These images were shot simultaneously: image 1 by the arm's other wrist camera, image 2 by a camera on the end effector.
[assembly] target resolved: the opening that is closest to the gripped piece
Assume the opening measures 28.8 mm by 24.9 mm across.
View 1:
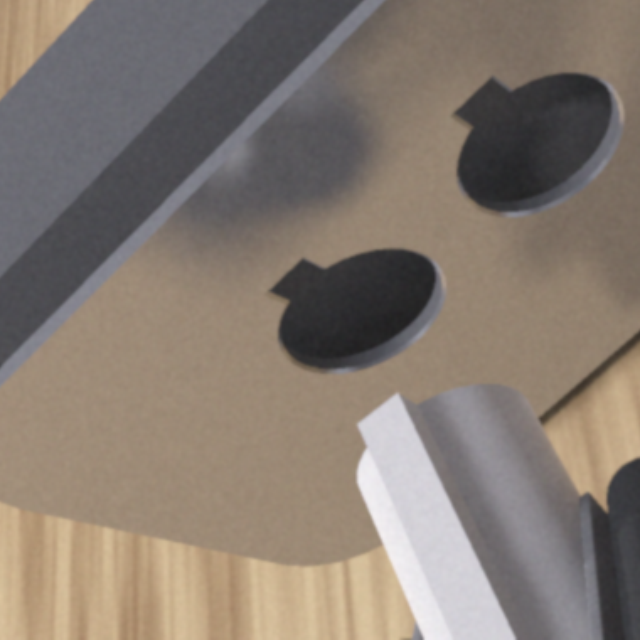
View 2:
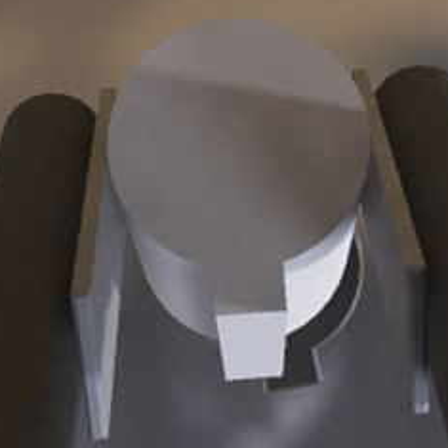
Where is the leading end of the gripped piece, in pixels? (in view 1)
[446, 447]
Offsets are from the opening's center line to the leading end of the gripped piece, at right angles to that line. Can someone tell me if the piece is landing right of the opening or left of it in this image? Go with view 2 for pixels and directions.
It's landing left of it.
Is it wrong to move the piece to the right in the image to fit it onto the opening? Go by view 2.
No
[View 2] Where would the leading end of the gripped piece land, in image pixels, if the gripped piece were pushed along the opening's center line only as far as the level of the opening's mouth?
[246, 289]
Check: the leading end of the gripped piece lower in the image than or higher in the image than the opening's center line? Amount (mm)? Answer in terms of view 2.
3.4 mm lower
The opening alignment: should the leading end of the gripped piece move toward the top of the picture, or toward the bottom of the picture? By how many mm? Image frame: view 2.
3.4 mm up
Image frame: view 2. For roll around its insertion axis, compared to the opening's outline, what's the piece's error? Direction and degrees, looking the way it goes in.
Clockwise 7°
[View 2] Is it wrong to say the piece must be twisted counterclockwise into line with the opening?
No
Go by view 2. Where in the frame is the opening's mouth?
[269, 265]
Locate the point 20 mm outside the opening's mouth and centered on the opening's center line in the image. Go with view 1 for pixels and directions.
[414, 417]
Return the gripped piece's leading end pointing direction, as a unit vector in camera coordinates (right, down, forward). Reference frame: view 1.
[-0.42, -0.67, 0.61]
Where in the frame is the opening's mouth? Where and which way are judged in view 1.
[364, 313]
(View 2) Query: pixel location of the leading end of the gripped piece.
[243, 237]
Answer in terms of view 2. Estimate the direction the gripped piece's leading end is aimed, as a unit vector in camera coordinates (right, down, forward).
[0.00, 0.37, 0.93]
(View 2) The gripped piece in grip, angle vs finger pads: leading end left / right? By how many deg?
0°
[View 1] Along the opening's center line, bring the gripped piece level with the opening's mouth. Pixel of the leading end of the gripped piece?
[369, 291]
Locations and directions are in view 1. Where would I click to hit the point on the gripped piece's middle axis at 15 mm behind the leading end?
[493, 542]
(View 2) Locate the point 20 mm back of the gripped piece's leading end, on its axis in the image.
[241, 191]
